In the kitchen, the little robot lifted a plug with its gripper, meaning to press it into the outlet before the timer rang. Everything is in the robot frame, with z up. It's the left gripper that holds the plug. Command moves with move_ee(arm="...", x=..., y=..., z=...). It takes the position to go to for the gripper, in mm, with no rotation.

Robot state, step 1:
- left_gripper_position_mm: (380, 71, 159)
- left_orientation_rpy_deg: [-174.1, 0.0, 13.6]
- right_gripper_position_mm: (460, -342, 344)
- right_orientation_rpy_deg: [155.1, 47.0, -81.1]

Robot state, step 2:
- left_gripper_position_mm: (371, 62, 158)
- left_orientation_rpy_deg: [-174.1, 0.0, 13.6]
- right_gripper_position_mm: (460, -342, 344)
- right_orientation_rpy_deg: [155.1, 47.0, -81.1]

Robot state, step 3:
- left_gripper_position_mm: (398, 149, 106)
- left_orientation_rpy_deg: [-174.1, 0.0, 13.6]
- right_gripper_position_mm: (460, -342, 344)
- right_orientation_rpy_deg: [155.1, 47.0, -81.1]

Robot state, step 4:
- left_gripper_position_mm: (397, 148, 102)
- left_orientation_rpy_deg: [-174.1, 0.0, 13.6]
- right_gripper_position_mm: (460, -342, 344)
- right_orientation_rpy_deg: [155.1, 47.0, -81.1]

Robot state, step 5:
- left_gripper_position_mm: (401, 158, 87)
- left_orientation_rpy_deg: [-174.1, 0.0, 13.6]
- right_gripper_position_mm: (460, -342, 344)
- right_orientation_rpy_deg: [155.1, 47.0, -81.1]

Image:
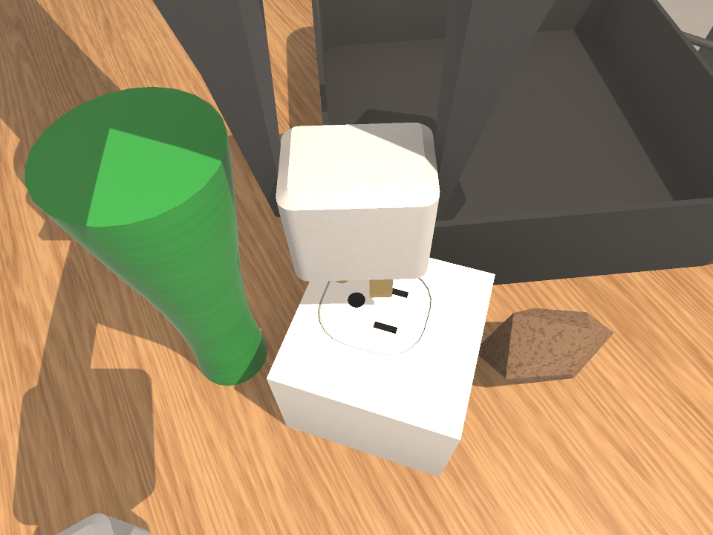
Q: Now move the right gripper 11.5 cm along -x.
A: move_ee(arm="right", x=345, y=-342, z=344)

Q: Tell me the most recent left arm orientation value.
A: [-174.1, 0.0, 13.6]
